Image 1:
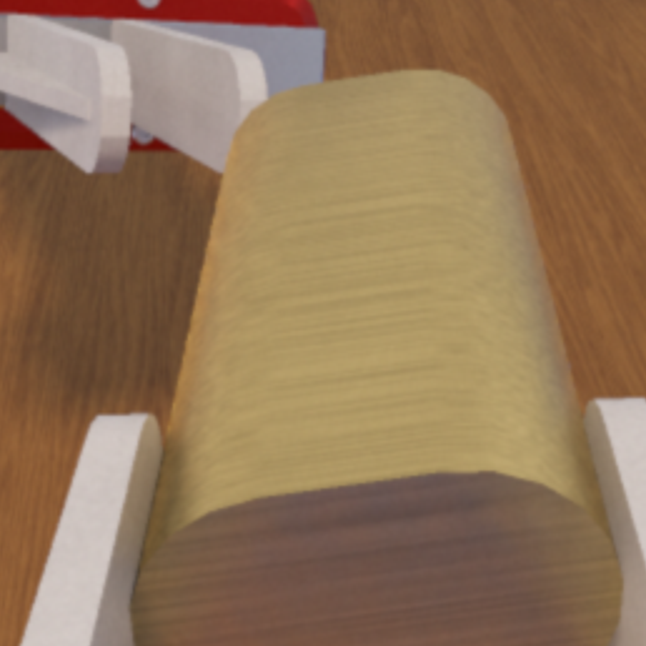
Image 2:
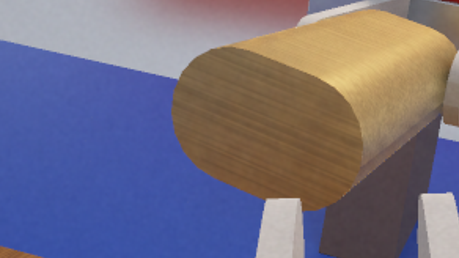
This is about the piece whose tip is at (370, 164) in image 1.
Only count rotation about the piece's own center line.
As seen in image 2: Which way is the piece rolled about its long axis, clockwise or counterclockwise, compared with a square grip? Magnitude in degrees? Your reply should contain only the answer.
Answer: Clockwise, 8 degrees
